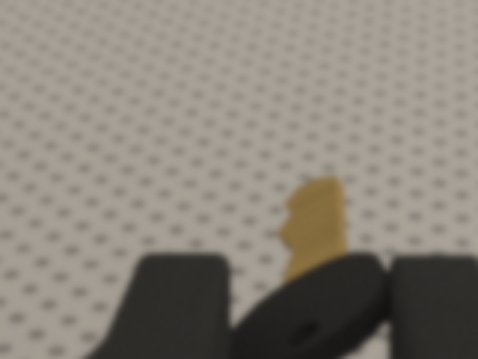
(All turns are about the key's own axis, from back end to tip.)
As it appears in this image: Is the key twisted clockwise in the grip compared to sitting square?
no
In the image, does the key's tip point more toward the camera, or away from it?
away
